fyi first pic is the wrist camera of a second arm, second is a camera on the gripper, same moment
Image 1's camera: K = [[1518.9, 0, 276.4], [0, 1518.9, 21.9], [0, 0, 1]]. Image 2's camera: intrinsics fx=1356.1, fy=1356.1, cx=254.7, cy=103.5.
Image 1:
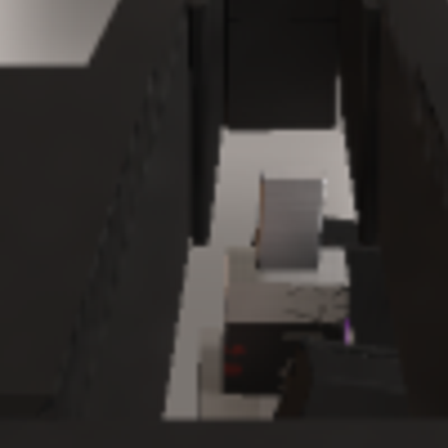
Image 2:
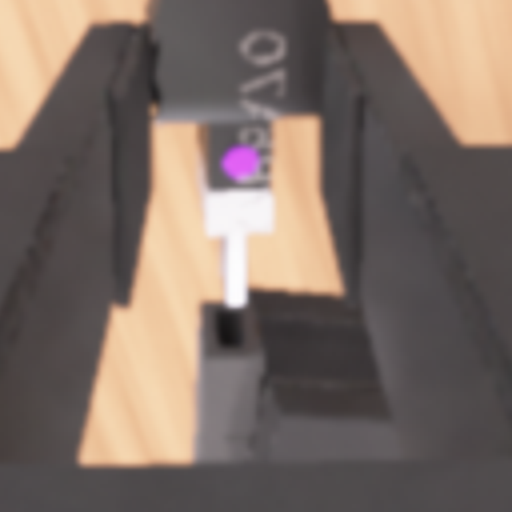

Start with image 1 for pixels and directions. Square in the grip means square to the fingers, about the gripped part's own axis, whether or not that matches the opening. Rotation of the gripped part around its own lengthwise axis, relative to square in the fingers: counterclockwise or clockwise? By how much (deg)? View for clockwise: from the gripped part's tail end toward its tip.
counterclockwise, 7 deg

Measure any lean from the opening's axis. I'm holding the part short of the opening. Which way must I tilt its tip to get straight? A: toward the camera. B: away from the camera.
B

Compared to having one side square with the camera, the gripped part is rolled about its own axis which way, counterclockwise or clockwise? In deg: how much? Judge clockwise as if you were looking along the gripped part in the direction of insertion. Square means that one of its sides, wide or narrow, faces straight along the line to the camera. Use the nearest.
Can't tell exactly from this view: probably between 16 deg clockwise and 17 deg counterclockwise. A closer look or another angle would help.
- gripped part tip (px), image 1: [293, 173]
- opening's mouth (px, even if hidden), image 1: [278, 116]
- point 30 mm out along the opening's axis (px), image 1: [274, 332]
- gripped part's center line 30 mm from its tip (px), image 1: [279, 376]
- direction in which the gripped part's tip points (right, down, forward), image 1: [0.05, -0.90, -0.42]
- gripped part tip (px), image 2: [233, 289]
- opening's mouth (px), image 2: [229, 327]
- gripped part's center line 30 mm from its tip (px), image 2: [233, 83]
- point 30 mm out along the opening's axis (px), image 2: [239, 134]
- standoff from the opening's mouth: 7.6 mm
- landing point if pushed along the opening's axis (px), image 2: [230, 335]
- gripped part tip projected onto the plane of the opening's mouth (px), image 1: [294, 116]
